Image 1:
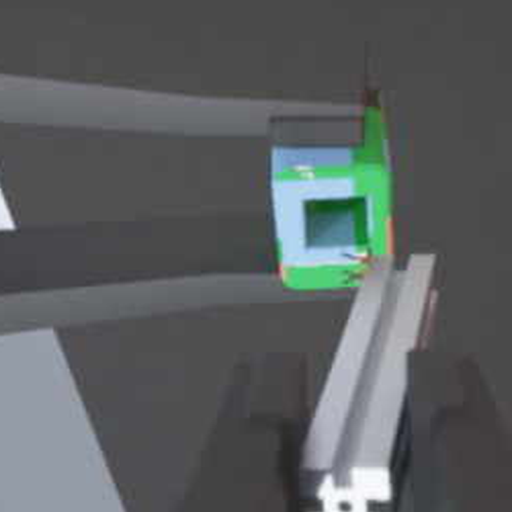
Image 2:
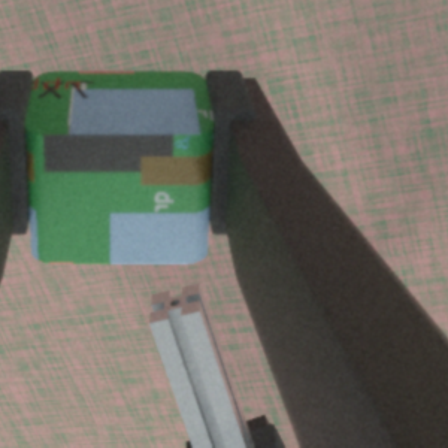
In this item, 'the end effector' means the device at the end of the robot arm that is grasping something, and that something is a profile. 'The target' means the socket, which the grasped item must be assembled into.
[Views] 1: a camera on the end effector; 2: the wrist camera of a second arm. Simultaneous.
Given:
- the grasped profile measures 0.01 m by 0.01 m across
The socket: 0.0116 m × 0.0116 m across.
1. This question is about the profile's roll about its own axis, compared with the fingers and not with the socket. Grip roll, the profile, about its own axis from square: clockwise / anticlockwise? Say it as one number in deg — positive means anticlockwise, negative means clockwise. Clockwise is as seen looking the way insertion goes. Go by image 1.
3
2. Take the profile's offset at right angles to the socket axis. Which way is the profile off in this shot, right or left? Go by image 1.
It's off to the right.
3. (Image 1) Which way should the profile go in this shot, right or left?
It should go left.
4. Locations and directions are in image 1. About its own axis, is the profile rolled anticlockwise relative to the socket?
Yes
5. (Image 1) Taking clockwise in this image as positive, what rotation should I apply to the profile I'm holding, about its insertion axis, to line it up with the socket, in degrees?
+4°
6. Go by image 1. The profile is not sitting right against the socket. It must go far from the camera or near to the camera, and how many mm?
Far from the camera, by 8.6 mm.
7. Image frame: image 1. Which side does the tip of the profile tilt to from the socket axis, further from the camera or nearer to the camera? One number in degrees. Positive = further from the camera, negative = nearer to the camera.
19
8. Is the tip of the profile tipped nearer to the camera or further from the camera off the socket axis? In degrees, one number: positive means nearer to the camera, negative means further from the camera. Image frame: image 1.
-19
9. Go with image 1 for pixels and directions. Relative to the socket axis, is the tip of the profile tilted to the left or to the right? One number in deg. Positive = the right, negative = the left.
10
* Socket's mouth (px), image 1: (336,224)
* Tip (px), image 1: (404,283)
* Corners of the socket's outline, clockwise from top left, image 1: (302,200), (368,197), (369,246), (306,250)
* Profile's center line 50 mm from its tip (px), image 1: (357,460)
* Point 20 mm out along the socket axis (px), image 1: (341,301)
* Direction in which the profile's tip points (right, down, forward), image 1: [0.16, -0.39, 0.91]
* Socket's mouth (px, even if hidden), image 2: (129,224)
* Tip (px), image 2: (175,302)
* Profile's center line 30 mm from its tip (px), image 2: (219,432)
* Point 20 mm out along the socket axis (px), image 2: (129,315)
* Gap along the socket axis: 26.2 mm
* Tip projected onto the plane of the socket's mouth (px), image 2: (178,190)
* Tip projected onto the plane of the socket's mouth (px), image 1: (392,181)
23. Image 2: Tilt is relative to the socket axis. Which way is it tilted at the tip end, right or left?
left
